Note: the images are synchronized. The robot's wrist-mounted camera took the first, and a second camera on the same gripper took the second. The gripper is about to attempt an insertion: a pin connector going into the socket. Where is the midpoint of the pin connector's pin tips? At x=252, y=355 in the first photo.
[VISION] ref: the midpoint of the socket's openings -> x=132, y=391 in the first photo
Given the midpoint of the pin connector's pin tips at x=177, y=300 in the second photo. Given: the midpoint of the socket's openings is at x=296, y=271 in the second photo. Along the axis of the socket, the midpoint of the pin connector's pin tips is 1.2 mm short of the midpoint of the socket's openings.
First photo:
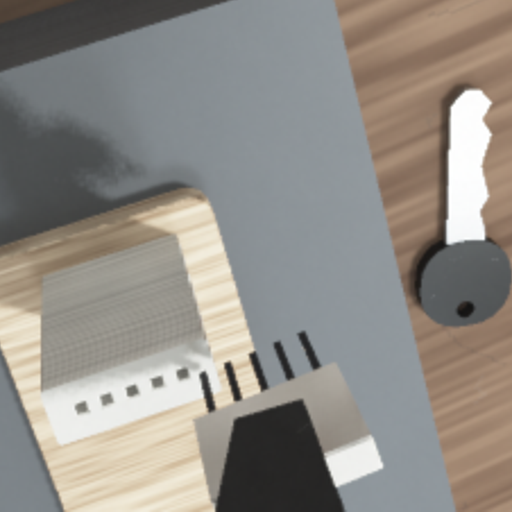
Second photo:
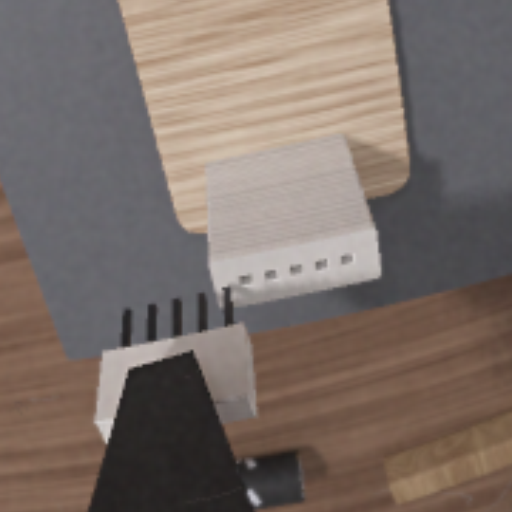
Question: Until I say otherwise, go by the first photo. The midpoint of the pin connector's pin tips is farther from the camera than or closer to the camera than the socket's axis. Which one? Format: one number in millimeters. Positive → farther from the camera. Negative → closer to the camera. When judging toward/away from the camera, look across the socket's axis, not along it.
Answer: -1.5

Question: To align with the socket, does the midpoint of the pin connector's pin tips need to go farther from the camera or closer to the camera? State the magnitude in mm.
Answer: 1.5 mm farther

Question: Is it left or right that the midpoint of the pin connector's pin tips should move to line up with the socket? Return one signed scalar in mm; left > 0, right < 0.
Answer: 16.6

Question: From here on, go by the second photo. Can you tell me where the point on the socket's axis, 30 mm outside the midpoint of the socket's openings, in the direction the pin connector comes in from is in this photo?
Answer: x=322, y=436

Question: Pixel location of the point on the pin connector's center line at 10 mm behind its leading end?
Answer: x=176, y=352

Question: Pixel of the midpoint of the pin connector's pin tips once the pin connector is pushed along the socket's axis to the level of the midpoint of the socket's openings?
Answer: x=177, y=295

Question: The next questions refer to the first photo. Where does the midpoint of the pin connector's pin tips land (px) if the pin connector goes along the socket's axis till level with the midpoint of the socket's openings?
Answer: x=250, y=349
